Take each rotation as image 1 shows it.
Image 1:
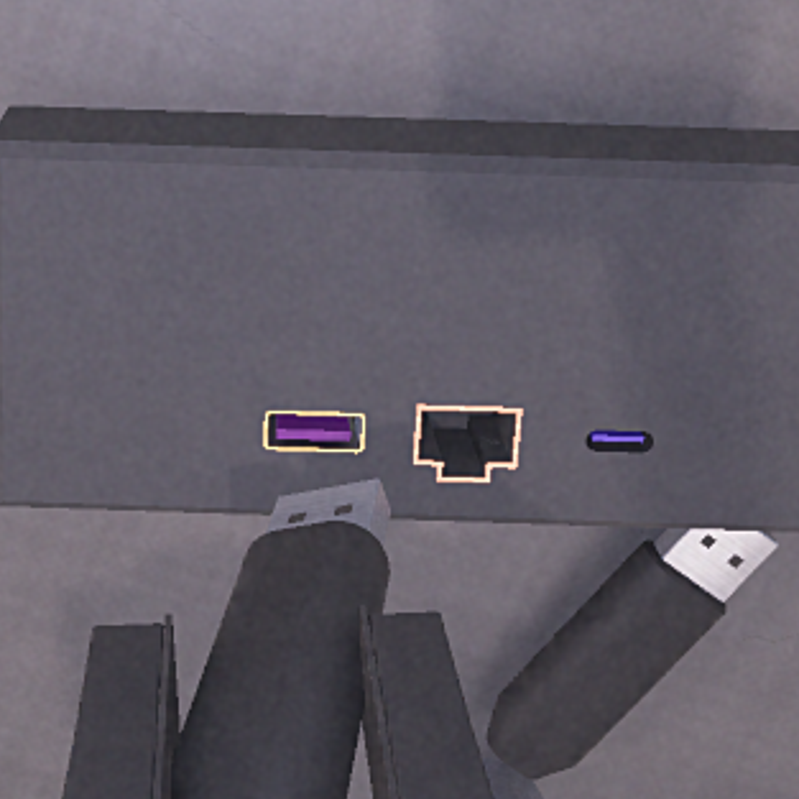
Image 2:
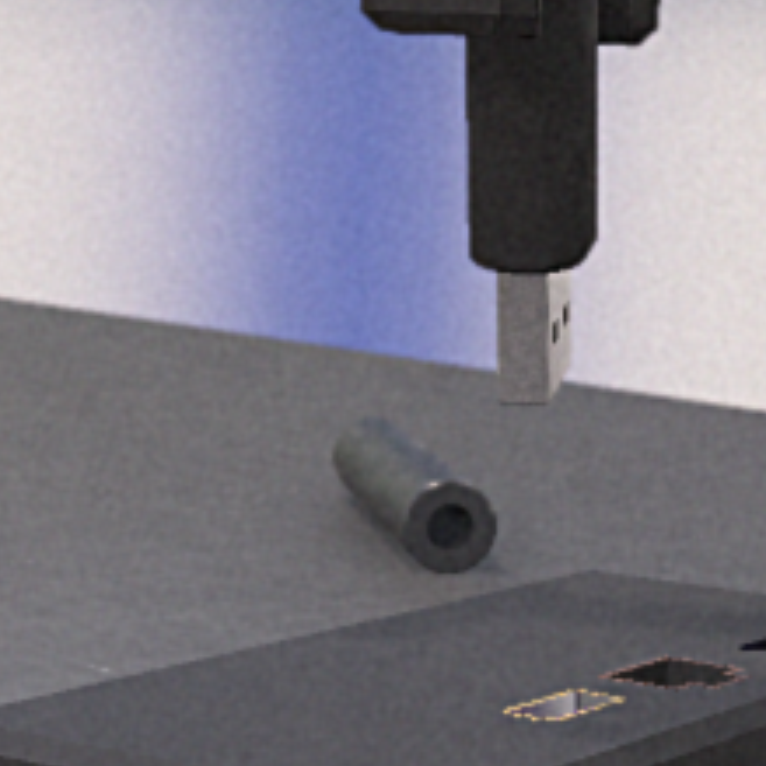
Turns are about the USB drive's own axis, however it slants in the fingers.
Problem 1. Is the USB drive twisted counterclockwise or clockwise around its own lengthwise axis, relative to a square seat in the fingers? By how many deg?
16° counterclockwise
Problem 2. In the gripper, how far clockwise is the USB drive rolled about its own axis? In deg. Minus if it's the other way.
-16
